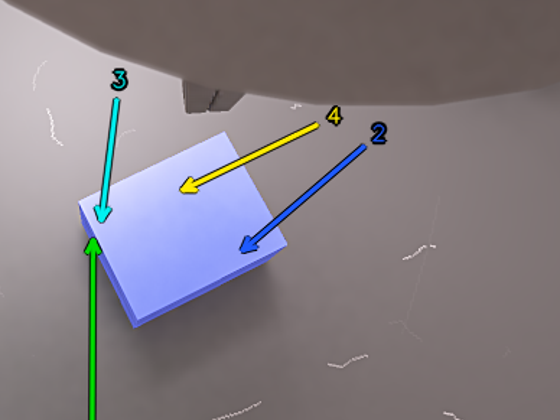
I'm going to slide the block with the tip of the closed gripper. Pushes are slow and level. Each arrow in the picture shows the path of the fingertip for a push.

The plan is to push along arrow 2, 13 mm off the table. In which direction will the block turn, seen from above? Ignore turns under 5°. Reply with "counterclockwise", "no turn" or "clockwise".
clockwise
